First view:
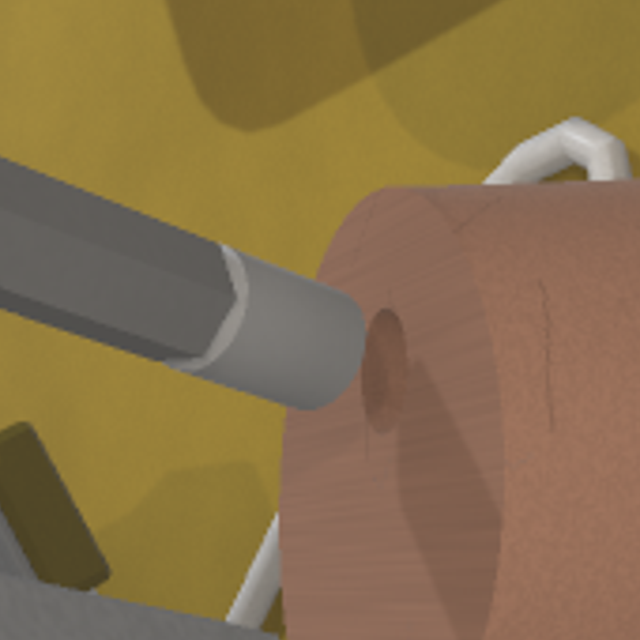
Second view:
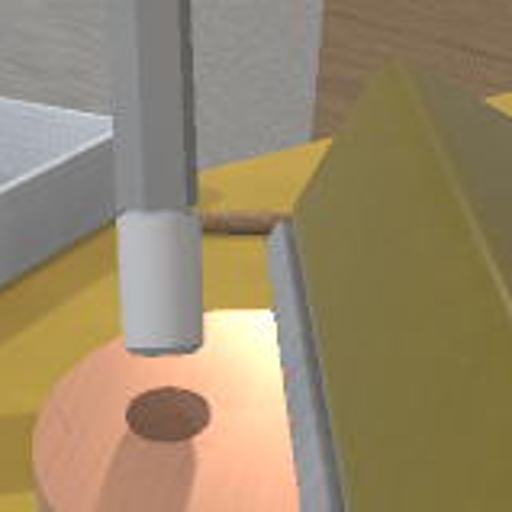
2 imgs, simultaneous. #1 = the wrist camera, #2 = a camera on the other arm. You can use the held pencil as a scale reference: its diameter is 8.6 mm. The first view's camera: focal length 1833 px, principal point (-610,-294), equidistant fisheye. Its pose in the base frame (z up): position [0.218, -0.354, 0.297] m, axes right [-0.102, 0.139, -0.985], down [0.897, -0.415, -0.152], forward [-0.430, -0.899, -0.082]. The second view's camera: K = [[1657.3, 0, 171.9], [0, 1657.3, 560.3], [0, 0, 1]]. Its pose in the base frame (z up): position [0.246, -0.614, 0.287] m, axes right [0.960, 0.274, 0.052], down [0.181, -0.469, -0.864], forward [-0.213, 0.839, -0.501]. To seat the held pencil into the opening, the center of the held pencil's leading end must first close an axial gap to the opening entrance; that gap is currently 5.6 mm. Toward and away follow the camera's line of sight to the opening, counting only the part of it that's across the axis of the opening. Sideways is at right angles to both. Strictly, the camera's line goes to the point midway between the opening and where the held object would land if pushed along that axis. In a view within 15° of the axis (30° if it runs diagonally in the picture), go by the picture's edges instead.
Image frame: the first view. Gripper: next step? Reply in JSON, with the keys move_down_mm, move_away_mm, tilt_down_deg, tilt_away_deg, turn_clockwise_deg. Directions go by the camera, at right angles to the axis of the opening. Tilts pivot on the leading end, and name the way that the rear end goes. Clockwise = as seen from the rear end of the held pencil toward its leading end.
{"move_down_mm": 1.5, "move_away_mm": 2.8, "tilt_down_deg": 13, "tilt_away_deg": 31, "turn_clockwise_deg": 0}
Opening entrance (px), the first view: (383,371)
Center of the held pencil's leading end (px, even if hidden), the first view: (325,352)
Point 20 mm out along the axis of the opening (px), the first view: (116,377)
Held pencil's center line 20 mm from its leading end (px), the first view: (132,283)
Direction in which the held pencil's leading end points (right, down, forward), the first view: [0.88, 0.41, 0.24]
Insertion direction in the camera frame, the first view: [0.99, 0.03, -0.17]
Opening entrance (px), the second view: (168,414)
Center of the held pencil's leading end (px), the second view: (164,353)
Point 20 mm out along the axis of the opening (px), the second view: (162,254)
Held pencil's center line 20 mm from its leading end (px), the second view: (155,154)
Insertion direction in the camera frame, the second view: [0.03, 0.70, 0.71]
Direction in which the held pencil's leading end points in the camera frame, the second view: [0.04, 0.98, 0.21]
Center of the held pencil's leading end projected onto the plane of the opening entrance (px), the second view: (165,395)
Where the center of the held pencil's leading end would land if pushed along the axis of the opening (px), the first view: (399,349)
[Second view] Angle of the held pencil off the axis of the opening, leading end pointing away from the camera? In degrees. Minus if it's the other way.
-33
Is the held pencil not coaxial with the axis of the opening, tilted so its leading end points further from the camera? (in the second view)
No
